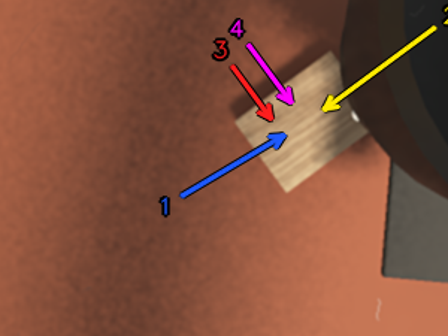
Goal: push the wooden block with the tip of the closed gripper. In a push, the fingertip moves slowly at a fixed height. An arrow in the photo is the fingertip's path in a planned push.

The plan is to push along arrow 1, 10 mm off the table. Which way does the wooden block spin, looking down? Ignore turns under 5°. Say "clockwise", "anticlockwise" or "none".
none
